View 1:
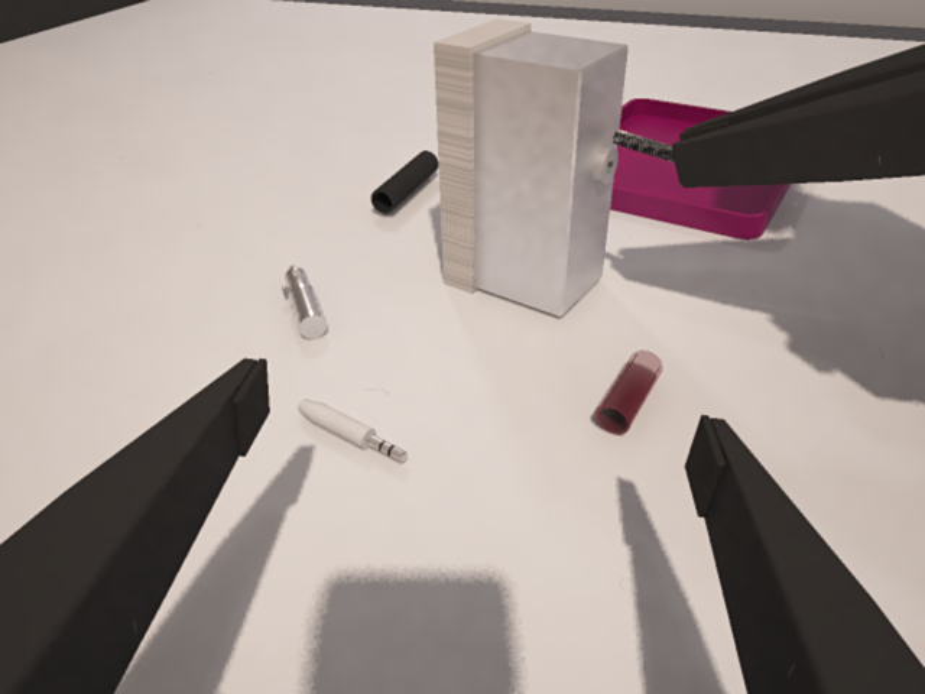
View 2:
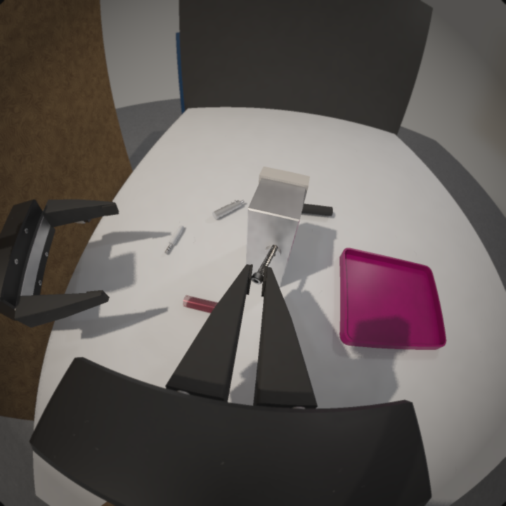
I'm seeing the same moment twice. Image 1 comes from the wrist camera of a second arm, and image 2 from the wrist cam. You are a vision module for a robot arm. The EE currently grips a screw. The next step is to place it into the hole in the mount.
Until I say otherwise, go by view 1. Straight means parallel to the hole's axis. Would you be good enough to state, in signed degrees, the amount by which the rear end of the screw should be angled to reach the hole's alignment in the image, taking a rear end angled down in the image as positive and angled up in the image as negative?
-5°

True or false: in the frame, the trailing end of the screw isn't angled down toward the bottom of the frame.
False

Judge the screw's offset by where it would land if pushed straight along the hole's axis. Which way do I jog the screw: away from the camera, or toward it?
away

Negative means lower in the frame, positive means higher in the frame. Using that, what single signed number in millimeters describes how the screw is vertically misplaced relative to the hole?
+10.1 mm

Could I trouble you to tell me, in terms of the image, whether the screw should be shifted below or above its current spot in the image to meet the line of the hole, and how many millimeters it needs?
Below, 10.1 mm

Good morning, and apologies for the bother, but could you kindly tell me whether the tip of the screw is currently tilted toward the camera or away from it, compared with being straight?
Away

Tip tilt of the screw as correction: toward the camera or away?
As correction, the tip should be tilted 10° toward the camera.

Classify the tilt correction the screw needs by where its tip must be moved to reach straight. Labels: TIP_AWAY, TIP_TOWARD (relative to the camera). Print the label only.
TIP_TOWARD
